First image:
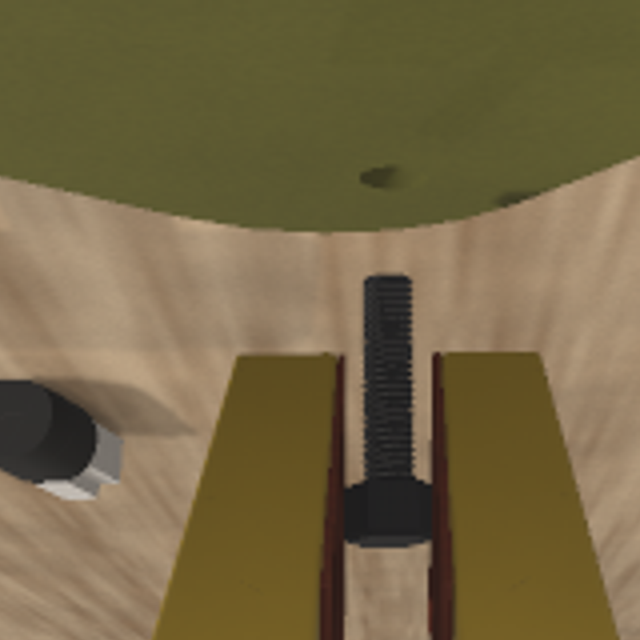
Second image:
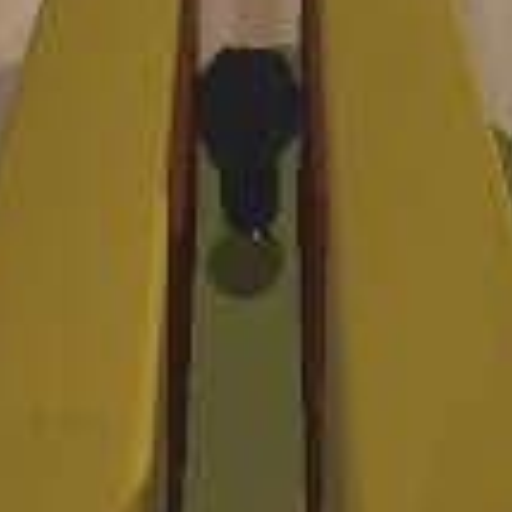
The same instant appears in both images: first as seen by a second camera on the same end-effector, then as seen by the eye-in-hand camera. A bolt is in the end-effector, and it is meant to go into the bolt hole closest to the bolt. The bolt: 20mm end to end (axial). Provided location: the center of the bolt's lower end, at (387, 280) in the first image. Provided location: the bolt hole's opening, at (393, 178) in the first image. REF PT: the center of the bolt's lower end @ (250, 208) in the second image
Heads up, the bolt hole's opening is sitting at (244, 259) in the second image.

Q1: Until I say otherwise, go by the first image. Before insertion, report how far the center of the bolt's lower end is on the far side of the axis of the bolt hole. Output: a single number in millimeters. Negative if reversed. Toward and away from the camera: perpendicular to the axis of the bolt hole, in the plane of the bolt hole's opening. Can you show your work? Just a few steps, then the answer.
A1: The first image: tip at (387, 280), bolt hole at (393, 178)
The second image: tip at (250, 208), bolt hole at (244, 259)
Let g be the gap along the axis, d the offset away from the first image's camera, and s the offset to the right in the first image
s ≈ -0.4 mm
In the first image it looks 7.9 mm out along the axis: 0.94 g + 0.33 d = 7.9
In the second image it looks 3.1 mm out along the axis: 0.32 g + 0.95 d = 3.1
Solving: g = 8.2 mm, d = 0.5 mm
Answer: +0.5
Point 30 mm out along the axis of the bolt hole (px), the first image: (389, 574)
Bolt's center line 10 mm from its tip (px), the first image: (388, 409)
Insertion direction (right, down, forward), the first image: [-0.02, -0.89, 0.45]
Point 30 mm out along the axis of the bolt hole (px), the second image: (246, 82)
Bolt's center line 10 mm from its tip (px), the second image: (248, 153)
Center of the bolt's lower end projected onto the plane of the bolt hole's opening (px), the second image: (250, 251)
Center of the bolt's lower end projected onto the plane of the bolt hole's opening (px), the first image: (388, 180)
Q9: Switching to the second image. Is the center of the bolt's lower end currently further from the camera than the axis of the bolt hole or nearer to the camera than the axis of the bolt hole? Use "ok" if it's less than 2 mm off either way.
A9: ok
